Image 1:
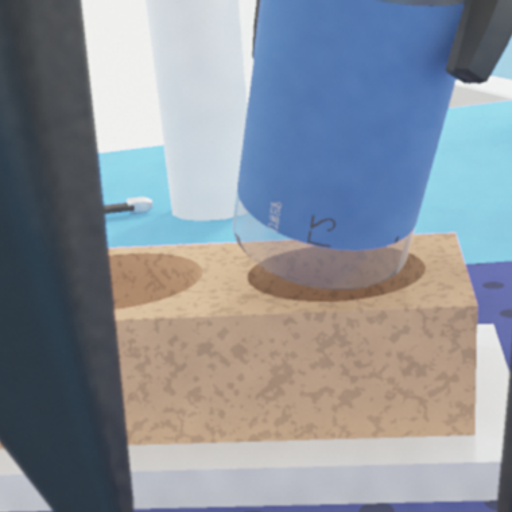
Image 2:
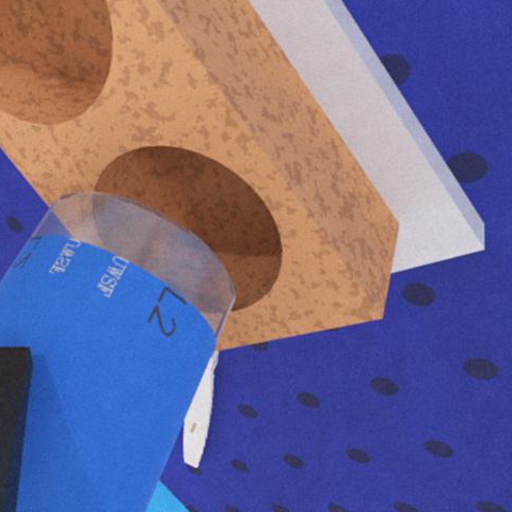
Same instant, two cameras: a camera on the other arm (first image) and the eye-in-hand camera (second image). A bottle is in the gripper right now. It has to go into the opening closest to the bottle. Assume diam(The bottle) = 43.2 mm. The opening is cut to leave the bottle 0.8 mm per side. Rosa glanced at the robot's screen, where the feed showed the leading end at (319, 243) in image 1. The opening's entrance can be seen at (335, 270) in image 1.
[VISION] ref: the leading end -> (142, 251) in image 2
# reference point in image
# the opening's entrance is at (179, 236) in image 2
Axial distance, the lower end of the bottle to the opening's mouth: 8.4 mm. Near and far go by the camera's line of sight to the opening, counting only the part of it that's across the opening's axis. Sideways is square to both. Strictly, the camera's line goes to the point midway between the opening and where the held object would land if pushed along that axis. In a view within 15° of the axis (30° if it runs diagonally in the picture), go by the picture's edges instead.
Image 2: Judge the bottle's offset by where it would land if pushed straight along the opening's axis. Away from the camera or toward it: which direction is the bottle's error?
Away from the camera.
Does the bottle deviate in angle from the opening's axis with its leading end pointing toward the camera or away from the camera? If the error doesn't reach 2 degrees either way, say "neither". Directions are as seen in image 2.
Toward
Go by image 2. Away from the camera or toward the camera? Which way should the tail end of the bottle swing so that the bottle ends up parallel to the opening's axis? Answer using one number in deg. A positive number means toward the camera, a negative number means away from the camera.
19
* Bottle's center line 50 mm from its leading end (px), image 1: (360, 40)
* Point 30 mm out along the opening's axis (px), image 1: (329, 149)
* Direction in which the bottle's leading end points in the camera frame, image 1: [-0.16, 0.74, 0.66]
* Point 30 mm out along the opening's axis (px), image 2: (115, 330)
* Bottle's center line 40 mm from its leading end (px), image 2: (45, 429)
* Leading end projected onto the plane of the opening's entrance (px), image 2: (158, 228)
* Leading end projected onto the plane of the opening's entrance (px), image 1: (321, 275)
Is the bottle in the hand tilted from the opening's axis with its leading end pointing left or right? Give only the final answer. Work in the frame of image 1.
Left
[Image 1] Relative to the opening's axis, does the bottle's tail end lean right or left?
Right
